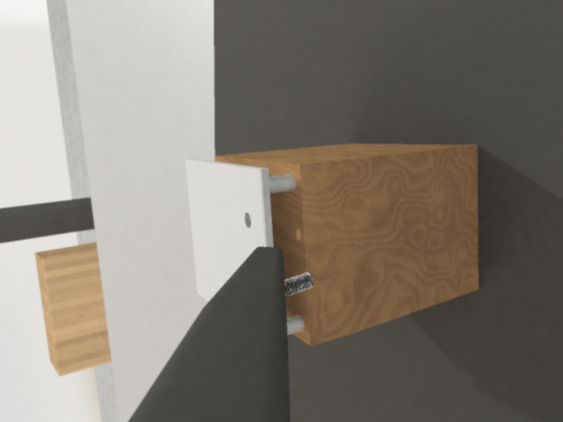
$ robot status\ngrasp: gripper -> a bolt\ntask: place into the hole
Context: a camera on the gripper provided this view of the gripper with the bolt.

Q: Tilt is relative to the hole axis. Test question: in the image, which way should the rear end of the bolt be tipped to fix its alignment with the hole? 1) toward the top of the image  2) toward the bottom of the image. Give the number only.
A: 1
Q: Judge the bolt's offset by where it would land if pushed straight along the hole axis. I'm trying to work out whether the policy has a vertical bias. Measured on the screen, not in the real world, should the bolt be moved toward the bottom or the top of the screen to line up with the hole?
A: Top
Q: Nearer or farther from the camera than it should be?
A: nearer
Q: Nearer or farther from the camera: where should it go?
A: farther
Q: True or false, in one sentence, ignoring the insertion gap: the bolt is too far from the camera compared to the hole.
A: False, it is not too far from the camera.
